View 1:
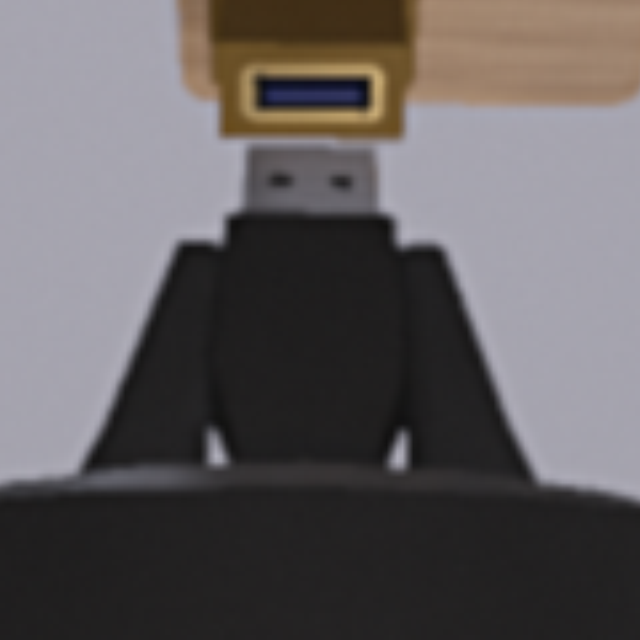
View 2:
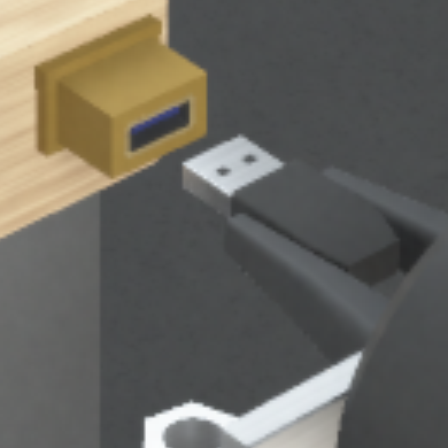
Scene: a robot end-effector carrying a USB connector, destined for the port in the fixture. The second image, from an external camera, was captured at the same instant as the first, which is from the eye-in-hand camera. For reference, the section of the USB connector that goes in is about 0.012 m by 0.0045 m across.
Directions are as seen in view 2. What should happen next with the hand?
It's lined up and straight, so slide it straight in.
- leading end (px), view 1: (311, 162)
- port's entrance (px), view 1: (312, 93)
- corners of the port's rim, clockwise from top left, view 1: (251, 72), (373, 74), (371, 113), (252, 111)
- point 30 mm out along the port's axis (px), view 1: (309, 297)
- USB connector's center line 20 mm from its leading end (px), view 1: (309, 311)
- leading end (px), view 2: (210, 160)
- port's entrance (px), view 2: (159, 126)
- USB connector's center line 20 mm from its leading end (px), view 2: (300, 220)
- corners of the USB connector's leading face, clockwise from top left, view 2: (181, 162), (240, 134), (239, 158), (180, 187)
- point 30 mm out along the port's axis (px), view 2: (292, 215)
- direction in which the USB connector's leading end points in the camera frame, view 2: [-0.72, -0.50, 0.48]
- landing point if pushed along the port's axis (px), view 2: (159, 126)
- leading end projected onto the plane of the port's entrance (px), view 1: (312, 93)
